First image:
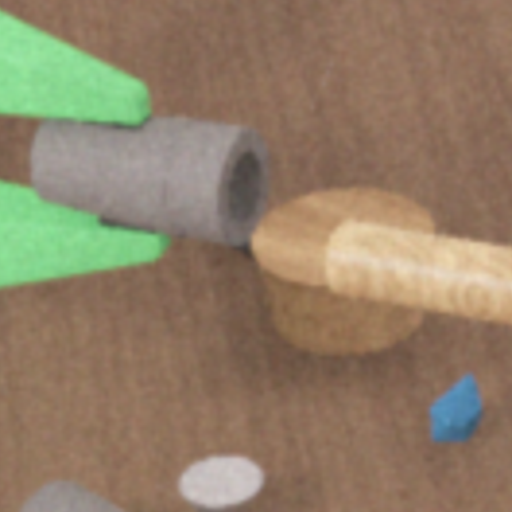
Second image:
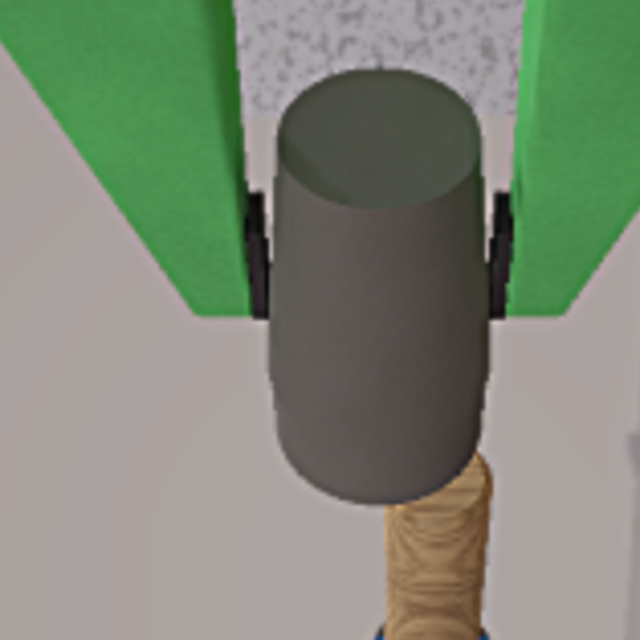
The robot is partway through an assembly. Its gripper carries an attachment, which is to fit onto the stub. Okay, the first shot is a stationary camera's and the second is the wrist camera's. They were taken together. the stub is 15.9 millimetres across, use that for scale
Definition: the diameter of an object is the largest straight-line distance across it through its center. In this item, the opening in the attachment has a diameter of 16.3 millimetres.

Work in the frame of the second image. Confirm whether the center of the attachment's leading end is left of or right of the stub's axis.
left

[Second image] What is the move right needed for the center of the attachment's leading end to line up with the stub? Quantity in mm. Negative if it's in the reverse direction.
7.9

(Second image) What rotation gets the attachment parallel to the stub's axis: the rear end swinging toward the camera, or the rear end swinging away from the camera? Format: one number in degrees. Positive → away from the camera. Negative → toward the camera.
0

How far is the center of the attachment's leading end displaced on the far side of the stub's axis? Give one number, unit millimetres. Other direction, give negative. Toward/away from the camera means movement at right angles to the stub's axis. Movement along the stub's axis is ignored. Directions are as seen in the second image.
-8.4

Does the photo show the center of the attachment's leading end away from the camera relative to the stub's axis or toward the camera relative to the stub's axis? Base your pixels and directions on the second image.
toward
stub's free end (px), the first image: (337, 256)
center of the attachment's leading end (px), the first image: (245, 187)
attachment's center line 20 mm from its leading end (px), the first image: (166, 175)
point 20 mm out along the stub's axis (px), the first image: (256, 241)
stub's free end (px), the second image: (438, 477)
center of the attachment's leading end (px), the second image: (379, 419)
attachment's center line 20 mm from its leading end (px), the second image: (379, 318)
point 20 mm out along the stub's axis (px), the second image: (440, 393)
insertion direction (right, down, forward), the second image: [0.01, 0.49, 0.87]
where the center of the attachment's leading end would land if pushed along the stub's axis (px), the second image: (381, 527)
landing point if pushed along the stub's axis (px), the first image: (350, 205)

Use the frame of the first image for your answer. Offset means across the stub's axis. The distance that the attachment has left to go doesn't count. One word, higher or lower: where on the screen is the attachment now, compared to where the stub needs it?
higher

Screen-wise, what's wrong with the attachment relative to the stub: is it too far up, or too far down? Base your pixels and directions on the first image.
It's too far up on the screen.
